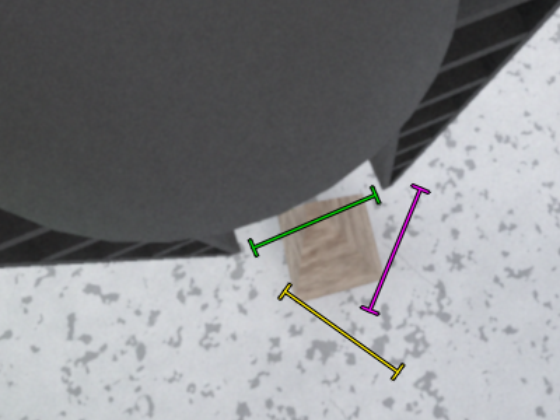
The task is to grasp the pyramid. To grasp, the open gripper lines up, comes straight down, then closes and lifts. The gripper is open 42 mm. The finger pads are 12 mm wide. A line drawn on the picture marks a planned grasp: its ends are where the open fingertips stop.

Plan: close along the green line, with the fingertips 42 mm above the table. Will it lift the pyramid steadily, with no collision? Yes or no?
Yes
